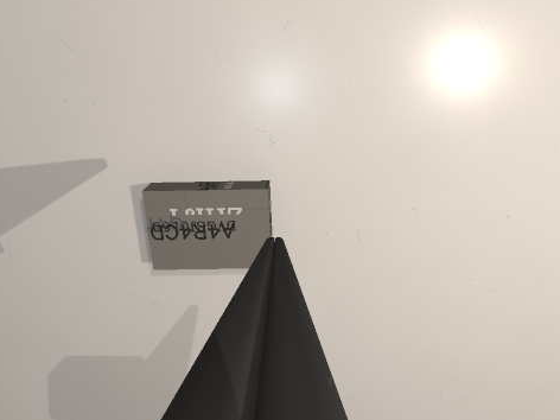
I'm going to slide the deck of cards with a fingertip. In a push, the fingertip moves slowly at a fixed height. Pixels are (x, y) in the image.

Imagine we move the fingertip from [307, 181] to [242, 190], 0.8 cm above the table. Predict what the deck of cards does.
It slides, and turns counterclockwise by about 10° (seen from above).
